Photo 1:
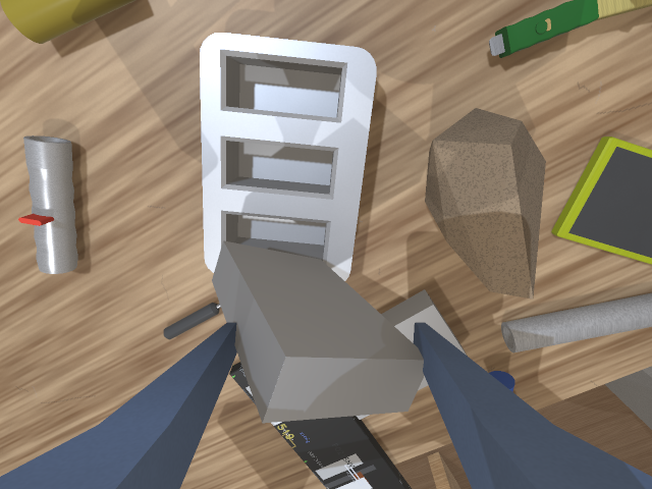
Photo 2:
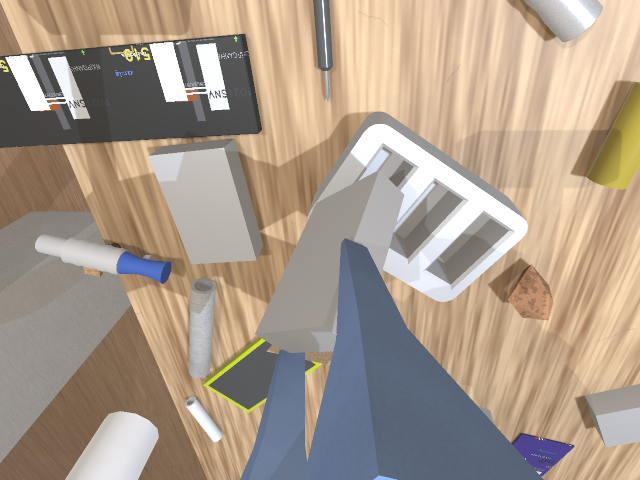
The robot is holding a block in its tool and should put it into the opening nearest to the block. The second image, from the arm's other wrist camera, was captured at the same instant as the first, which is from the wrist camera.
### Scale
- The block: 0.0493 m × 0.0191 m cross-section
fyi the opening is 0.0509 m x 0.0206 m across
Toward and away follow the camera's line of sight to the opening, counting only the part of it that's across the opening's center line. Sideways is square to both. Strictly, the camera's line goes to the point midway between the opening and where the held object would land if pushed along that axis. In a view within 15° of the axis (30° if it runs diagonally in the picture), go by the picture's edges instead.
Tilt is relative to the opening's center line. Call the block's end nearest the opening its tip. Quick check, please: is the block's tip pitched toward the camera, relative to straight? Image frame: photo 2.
Yes

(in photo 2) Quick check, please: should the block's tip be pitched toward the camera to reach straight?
No
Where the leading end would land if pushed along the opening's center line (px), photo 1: (275, 255)

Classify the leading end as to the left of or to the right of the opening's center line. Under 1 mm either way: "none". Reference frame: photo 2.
Left
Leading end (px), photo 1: (269, 269)
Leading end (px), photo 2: (357, 199)
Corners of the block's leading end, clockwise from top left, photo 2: (316, 202), (379, 169), (404, 194), (339, 222)

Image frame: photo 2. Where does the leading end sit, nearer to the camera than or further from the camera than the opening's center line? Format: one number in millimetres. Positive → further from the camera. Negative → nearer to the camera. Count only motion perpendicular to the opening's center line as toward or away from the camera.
-4.3

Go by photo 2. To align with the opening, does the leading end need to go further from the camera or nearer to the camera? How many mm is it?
Further, 4.3 mm
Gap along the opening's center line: 17.8 mm
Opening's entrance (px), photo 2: (371, 193)
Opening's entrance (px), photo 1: (275, 239)
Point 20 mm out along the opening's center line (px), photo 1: (268, 253)
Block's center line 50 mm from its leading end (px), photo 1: (311, 326)

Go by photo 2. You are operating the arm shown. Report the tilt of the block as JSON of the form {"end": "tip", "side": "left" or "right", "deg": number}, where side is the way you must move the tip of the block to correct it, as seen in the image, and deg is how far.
{"end": "tip", "side": "left", "deg": 13}

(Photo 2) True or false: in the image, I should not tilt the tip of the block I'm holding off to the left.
False
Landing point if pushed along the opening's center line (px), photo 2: (358, 185)
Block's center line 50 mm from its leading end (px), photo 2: (326, 277)

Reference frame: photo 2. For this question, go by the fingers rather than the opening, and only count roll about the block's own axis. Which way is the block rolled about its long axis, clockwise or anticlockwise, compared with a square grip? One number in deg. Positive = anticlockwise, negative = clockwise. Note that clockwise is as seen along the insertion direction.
-21

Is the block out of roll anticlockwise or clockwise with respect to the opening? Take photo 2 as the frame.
Clockwise

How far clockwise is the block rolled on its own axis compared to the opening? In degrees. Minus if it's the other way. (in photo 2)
15
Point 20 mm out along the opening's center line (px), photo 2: (371, 208)
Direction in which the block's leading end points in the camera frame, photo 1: [-0.43, -0.34, 0.84]

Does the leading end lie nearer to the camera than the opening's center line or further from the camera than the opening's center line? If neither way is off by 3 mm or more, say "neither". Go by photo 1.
Further

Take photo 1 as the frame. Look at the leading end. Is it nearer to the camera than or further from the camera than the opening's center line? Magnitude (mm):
Further, 8.4 mm
